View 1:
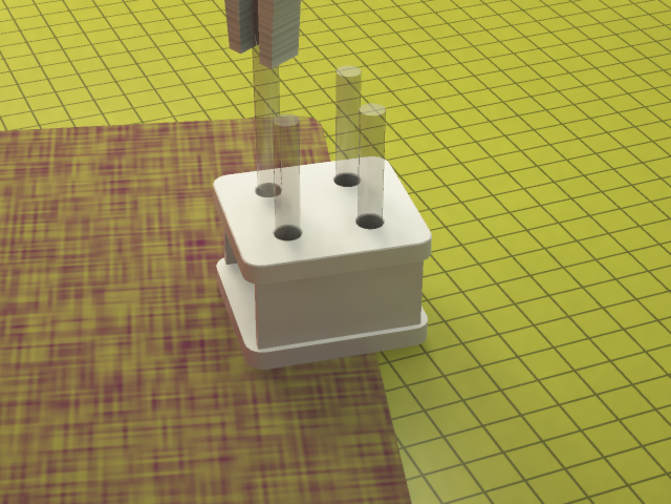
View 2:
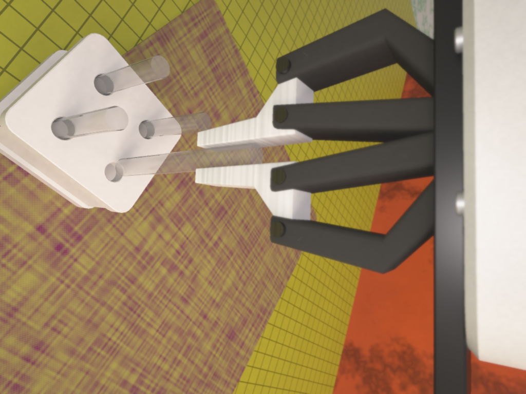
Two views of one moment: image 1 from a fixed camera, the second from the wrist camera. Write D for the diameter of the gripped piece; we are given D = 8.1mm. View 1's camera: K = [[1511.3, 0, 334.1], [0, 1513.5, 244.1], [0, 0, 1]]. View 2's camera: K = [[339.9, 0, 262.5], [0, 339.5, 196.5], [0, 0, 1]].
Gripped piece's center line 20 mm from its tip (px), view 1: [268, 133]
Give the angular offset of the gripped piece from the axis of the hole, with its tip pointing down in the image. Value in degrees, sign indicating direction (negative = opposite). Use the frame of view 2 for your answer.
+2.6
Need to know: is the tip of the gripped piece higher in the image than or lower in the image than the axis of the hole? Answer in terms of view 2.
Higher
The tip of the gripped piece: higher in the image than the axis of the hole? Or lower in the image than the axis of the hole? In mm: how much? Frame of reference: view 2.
2 mm higher
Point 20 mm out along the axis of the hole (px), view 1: [267, 136]
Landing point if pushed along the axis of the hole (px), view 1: [269, 194]
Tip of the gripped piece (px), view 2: [122, 167]
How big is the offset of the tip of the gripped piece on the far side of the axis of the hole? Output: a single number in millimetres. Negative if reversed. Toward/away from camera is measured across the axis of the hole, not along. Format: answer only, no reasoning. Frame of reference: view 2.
+2
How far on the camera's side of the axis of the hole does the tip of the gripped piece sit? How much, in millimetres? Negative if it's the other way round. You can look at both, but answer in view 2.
-2
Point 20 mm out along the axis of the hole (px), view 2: [140, 171]
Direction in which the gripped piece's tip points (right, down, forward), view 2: [-0.84, 0.01, 0.55]
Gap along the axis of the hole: 4 mm
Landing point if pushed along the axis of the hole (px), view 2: [118, 167]
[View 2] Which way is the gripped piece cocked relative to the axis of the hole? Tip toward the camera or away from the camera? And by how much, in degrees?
4.4 degrees toward
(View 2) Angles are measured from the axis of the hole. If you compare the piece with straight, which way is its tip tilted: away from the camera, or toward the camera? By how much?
Toward the camera, 4.4 degrees
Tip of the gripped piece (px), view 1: [269, 185]
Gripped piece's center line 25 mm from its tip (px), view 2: [160, 164]
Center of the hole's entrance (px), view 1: [268, 190]
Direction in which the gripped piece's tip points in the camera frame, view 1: [0.00, 0.79, 0.62]
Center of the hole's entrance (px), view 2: [114, 172]
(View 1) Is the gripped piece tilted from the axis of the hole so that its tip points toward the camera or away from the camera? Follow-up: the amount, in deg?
5.1 degrees away
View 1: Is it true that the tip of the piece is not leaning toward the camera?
Yes
